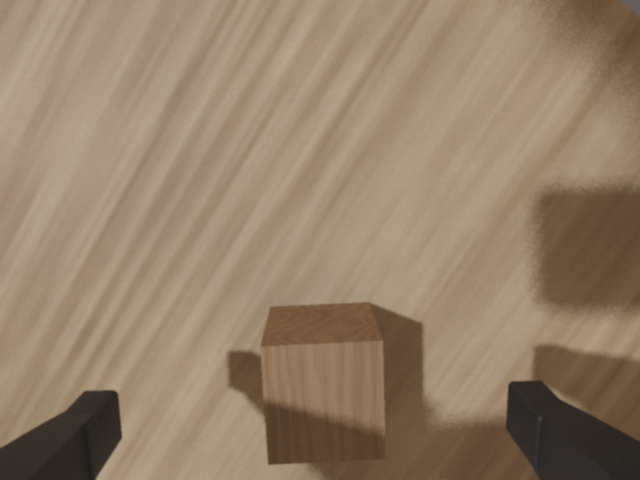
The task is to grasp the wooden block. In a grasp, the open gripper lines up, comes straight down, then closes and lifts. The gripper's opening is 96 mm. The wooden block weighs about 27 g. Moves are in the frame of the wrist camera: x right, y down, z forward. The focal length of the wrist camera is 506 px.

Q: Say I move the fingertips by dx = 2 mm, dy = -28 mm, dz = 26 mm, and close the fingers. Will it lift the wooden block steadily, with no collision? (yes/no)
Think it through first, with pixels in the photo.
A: Open fingertips: (161, 290) and (480, 283)
Their height above the table: 23 mm
Way in: clear.
Between the pads: nothing. They close 7 mm to the side of it.
Answer: no

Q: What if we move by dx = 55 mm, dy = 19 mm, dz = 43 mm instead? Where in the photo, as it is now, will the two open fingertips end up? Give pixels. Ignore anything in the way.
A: (336, 427) and (621, 421)

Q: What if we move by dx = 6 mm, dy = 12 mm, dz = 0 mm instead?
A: (145, 462) and (530, 452)
